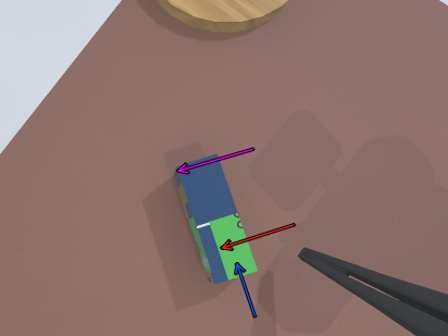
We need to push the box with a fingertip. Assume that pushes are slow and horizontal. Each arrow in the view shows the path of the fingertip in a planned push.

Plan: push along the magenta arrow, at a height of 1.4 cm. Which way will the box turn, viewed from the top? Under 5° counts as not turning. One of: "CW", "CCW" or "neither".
CCW

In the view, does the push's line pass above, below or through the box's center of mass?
Above it

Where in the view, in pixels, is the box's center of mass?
(212, 219)

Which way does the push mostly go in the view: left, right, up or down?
left

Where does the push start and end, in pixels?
From (253, 149) to (178, 170)
